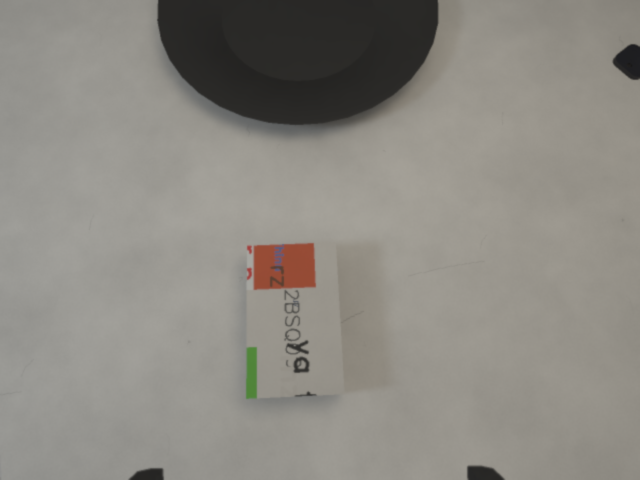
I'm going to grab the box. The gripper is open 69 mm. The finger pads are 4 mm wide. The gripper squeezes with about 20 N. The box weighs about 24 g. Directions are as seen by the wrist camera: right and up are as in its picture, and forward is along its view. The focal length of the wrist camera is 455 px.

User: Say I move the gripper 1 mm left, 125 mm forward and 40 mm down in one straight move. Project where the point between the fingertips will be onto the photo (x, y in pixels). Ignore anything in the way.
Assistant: (315, 426)

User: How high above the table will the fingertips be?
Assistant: 24 mm

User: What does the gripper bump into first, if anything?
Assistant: Nothing
